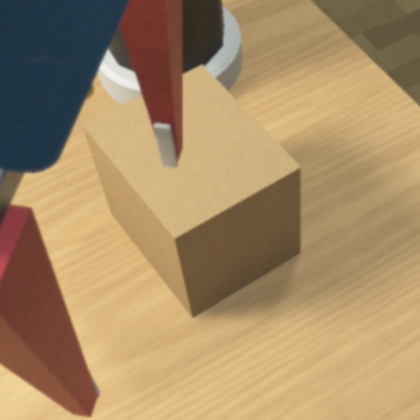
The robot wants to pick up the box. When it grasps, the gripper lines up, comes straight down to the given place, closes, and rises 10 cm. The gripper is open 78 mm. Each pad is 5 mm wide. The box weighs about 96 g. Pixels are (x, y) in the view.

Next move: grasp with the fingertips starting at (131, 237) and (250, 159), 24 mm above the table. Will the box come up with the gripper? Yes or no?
Yes
